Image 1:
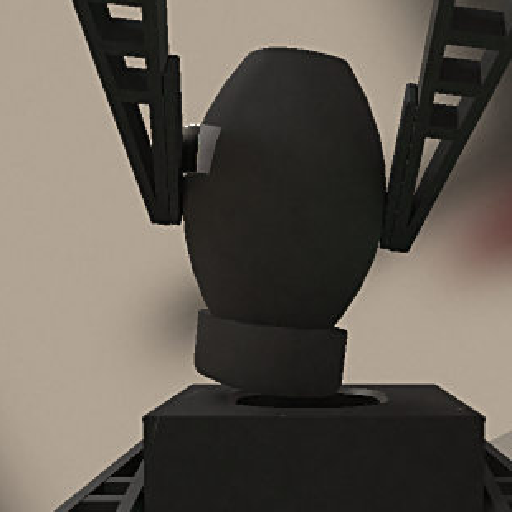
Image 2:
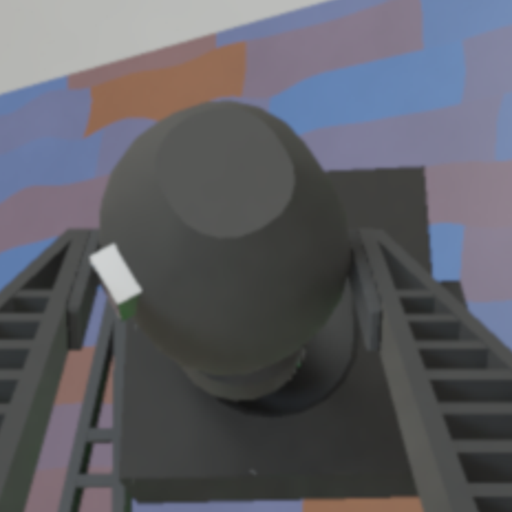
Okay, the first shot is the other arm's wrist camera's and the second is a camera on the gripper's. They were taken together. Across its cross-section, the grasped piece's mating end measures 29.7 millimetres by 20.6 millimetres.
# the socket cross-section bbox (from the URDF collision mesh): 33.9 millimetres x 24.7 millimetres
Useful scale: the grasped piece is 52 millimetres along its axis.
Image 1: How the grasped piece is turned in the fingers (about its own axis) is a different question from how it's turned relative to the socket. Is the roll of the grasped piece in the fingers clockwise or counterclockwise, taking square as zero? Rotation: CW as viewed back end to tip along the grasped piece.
Counterclockwise

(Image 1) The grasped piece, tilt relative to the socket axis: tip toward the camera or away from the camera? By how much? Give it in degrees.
4° away

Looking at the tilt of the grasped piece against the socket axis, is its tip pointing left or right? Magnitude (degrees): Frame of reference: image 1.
6° left

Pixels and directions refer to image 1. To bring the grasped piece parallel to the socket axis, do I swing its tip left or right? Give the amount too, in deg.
6° right

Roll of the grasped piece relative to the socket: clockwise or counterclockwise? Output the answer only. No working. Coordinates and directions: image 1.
Counterclockwise

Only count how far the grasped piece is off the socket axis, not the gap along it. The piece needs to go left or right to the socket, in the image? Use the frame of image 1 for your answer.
Right

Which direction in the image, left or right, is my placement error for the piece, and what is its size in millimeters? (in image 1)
Left, 7.3 mm

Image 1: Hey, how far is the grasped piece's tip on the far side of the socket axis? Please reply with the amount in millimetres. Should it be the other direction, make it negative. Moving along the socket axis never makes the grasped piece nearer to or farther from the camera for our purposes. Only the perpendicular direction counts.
-1.5
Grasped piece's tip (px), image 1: (265, 380)
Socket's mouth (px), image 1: (307, 396)
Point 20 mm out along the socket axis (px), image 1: (307, 277)
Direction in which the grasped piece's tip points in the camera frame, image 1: [-0.11, 0.98, 0.18]
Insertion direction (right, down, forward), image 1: [0.00, 0.99, 0.12]
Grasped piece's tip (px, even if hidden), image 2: (224, 311)
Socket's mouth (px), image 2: (272, 306)
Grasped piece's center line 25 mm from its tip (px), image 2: (224, 253)
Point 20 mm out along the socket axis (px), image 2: (261, 252)
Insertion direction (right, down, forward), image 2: [0.10, 0.44, 0.89]
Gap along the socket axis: 2.8 mm
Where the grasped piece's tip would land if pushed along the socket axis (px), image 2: (226, 318)
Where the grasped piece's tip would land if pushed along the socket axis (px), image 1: (265, 397)
